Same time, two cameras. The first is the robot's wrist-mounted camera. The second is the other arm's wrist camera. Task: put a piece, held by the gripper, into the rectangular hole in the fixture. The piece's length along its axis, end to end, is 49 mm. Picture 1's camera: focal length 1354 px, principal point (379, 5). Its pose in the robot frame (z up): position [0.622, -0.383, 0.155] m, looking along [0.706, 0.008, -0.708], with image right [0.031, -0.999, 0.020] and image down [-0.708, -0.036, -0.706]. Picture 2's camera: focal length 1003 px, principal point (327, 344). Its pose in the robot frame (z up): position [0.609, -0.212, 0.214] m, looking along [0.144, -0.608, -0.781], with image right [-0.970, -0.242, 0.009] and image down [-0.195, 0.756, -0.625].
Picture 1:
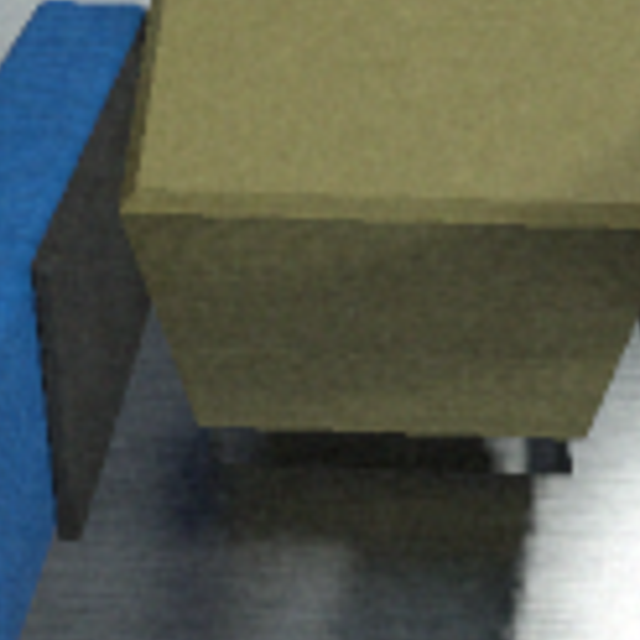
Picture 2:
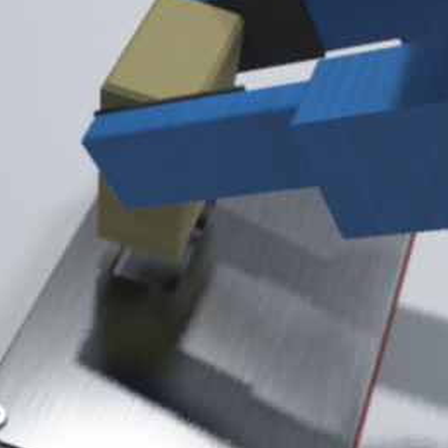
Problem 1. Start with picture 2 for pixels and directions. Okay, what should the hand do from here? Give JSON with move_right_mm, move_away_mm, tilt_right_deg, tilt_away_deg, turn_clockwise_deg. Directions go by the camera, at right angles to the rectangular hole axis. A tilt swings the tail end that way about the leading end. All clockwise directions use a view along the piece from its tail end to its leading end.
{"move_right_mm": 0.0, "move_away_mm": 0.0, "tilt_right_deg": 0, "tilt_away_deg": 1, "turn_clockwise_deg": 0}
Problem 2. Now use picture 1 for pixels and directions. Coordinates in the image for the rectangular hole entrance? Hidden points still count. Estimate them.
(392, 369)
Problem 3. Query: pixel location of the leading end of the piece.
(394, 333)
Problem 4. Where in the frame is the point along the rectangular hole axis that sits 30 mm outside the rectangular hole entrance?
(399, 254)
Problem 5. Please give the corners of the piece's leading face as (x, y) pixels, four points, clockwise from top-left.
(230, 244), (563, 255), (570, 429), (213, 417)
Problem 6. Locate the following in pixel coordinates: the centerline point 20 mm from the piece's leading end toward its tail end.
(396, 251)
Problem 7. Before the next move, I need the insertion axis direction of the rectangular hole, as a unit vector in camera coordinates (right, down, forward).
[-0.01, 0.56, 0.83]
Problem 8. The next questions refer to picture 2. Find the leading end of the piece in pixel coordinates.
(162, 202)
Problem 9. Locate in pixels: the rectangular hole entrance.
(159, 230)
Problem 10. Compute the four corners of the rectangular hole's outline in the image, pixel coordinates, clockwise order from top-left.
(147, 172), (218, 195), (173, 293), (95, 267)
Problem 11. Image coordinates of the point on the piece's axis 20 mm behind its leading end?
(167, 145)
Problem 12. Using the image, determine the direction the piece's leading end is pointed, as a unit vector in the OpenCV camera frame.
[-0.19, 0.57, 0.80]
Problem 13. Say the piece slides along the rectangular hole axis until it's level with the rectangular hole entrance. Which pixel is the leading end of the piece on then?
(159, 230)
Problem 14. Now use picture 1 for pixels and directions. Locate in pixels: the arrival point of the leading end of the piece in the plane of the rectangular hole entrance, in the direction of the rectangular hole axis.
(391, 369)
